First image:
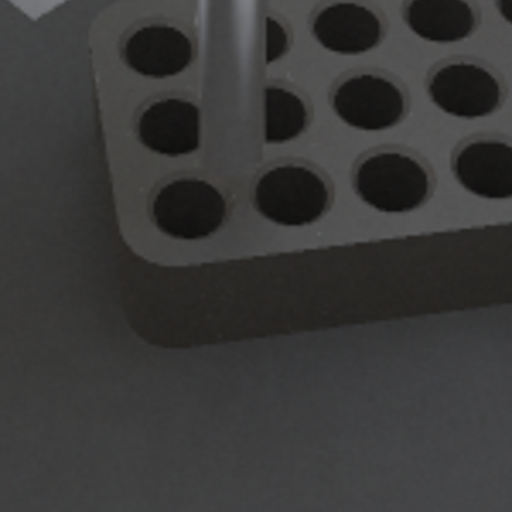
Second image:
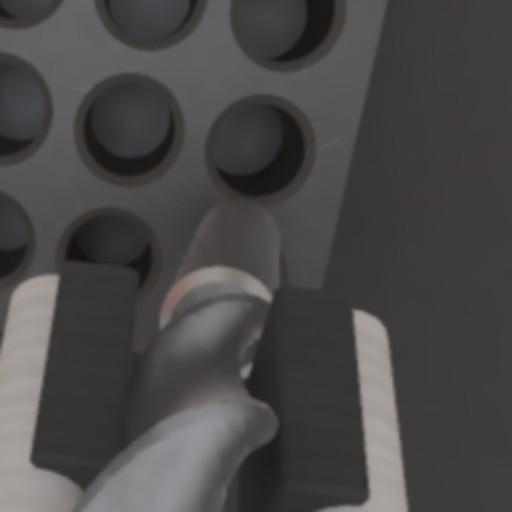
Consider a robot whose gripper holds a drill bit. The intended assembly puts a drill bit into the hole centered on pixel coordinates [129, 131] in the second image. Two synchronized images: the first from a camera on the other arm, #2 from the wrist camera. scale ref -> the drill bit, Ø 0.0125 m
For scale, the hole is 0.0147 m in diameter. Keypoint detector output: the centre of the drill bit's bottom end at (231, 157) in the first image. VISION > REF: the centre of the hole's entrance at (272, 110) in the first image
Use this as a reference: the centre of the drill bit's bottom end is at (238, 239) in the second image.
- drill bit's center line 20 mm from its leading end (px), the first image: (231, 83)
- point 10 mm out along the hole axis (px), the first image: (274, 79)
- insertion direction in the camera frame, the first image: [0.00, 0.55, 0.84]
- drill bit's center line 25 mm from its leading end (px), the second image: (230, 274)
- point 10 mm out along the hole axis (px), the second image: (128, 136)
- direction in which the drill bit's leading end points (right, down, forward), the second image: [0.18, -0.30, 0.94]
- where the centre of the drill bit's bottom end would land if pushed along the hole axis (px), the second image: (231, 226)
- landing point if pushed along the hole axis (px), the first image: (230, 190)
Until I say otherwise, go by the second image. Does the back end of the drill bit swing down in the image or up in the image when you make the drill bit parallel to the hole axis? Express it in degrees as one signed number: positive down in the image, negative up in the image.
+1
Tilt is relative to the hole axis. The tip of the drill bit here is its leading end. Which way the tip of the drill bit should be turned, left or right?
It should be turned to the left.
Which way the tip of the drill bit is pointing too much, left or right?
It points too much to the right.
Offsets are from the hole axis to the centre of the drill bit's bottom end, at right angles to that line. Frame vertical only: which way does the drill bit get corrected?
Toward the top
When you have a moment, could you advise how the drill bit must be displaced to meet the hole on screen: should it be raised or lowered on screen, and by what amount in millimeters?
Raised, 15.0 mm
